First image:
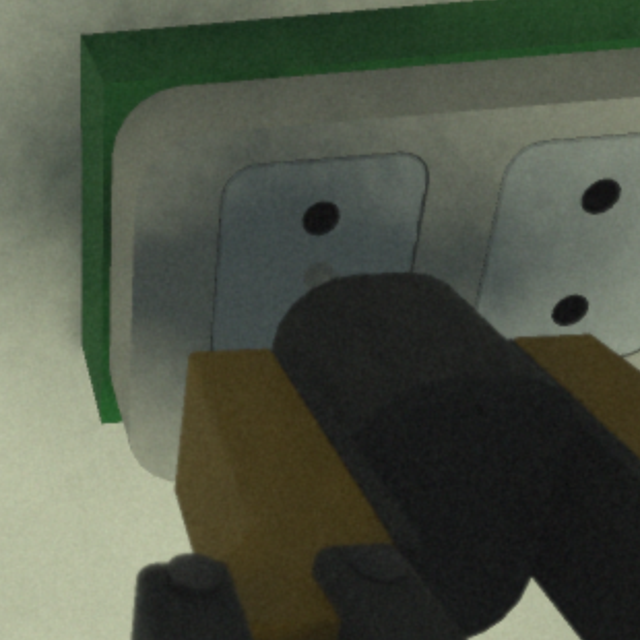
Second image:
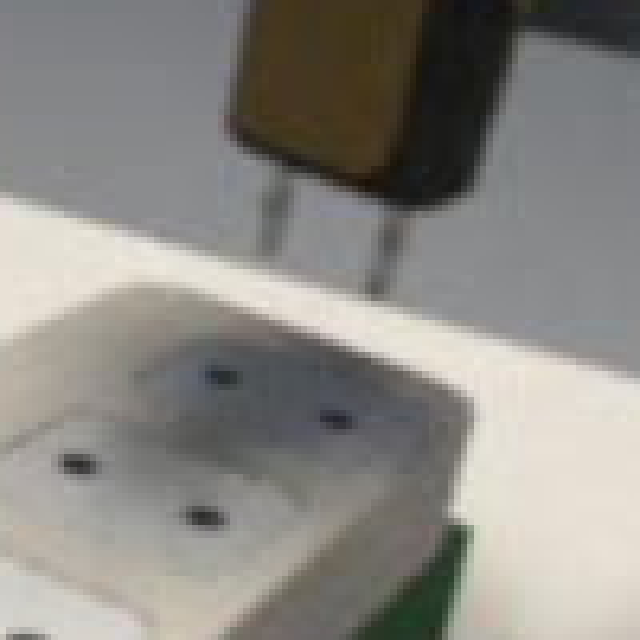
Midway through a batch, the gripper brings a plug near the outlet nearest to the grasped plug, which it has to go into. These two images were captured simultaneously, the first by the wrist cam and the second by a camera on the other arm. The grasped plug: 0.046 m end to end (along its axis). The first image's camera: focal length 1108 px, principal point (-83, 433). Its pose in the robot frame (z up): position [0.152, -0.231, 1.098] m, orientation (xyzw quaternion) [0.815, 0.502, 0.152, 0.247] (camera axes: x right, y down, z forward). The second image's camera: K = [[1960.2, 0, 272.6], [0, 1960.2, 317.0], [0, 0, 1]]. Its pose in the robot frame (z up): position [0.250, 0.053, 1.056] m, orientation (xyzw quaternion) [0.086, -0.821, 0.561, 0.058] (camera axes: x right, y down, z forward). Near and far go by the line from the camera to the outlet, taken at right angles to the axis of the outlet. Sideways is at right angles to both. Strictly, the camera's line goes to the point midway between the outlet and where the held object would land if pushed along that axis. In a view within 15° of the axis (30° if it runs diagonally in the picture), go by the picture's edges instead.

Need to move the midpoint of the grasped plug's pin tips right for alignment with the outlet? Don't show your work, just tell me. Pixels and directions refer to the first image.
yes
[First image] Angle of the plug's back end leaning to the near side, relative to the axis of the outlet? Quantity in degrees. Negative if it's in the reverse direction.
0
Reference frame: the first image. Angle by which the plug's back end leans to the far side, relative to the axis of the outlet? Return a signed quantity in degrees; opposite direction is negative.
0
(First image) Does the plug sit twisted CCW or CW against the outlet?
It sits twisted 3° CW.
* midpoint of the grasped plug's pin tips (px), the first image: (307, 336)
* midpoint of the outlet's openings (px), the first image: (313, 275)
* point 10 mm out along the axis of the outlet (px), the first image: (334, 305)
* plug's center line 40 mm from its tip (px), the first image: (425, 499)
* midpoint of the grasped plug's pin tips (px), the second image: (321, 273)
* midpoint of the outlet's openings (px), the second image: (279, 398)
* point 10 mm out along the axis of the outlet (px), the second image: (292, 336)
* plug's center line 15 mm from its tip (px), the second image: (344, 178)
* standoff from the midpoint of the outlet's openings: 18.4 mm
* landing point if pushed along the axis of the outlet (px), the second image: (297, 386)
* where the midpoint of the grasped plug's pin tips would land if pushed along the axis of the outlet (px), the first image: (273, 279)
